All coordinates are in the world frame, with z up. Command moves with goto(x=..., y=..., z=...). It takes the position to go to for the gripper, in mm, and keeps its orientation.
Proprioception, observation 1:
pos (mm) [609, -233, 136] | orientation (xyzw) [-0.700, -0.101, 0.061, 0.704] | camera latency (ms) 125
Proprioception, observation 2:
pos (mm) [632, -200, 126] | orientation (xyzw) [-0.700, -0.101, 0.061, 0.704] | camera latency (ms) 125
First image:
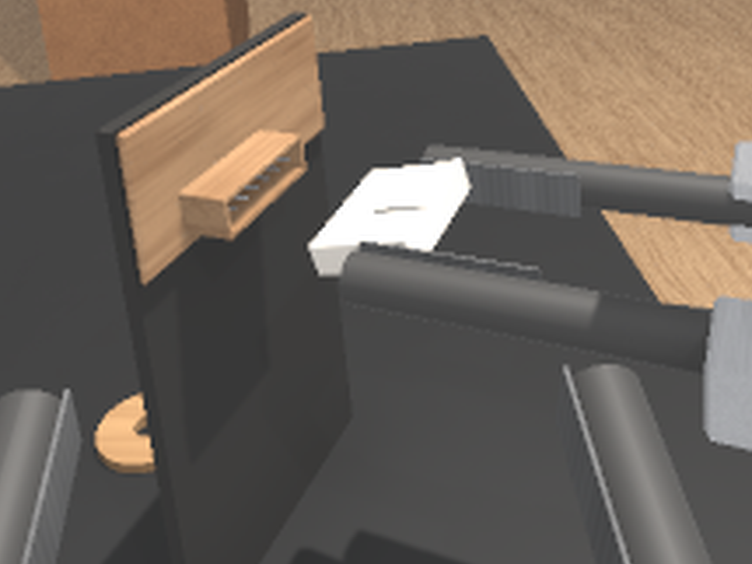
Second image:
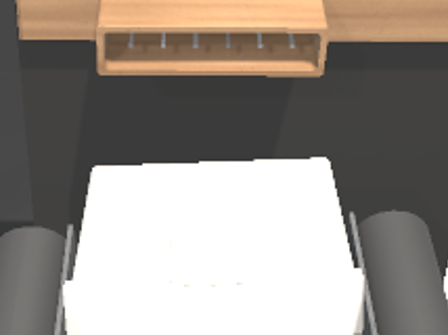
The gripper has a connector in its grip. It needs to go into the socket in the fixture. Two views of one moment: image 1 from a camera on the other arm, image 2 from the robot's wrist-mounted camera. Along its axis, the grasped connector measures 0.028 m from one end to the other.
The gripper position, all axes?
[632, -200, 126]
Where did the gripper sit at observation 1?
[609, -233, 136]
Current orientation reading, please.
[-0.700, -0.101, 0.061, 0.704]
